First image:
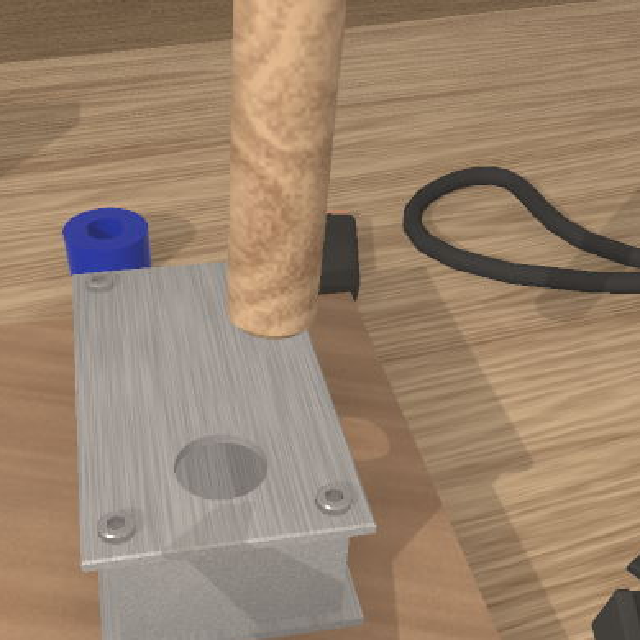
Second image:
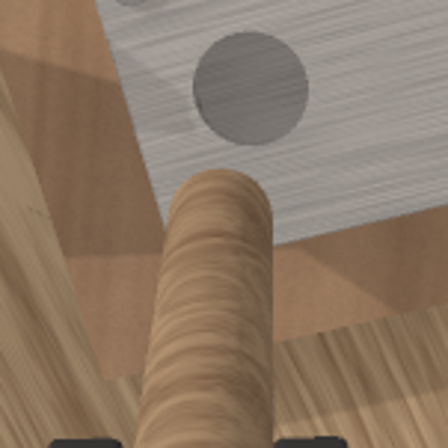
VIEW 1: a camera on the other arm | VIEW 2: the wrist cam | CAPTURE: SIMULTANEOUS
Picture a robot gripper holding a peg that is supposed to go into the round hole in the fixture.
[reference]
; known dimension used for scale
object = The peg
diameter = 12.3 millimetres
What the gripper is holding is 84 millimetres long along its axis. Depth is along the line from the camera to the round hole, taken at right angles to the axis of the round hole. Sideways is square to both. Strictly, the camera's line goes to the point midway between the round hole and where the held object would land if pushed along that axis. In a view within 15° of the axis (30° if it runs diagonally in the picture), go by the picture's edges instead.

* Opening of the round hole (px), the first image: (221,465)
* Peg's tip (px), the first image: (271,321)
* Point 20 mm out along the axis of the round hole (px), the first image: (216,367)
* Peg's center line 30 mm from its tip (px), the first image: (284,92)
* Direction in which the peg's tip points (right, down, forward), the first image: [-0.06, 0.77, 0.64]
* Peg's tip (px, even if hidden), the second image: (220,214)
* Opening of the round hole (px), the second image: (250,89)
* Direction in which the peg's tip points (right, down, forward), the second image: [0.01, -0.41, 0.91]
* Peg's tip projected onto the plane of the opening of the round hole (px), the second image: (247,149)
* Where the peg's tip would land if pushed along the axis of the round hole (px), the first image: (270,471)

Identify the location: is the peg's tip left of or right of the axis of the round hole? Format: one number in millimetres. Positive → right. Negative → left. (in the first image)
7.9

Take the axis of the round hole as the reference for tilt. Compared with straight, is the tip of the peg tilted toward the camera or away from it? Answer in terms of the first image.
The tip is tilted 5° toward the camera.

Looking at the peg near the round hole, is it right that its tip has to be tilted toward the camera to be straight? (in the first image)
No

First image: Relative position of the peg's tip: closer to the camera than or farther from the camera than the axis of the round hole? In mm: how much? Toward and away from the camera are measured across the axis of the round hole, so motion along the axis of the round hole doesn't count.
Closer, 1.6 mm

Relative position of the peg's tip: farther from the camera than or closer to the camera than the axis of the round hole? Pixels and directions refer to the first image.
Closer

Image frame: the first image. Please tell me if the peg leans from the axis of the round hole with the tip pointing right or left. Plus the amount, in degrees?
Left, 3 degrees

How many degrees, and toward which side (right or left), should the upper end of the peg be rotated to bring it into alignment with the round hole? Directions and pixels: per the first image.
3° to the left
